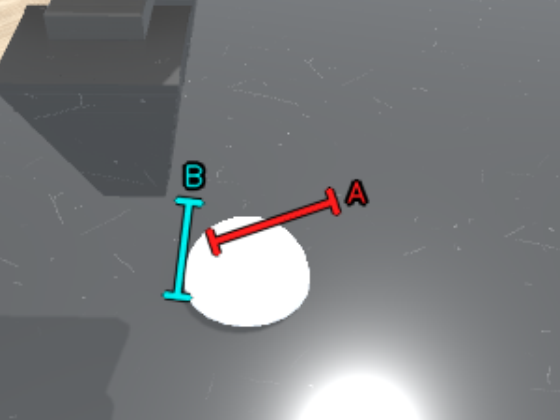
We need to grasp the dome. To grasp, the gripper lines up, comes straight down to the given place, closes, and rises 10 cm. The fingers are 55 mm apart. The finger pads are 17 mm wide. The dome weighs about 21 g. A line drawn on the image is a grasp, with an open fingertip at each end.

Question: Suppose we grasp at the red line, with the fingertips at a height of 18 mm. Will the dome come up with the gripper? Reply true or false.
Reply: false
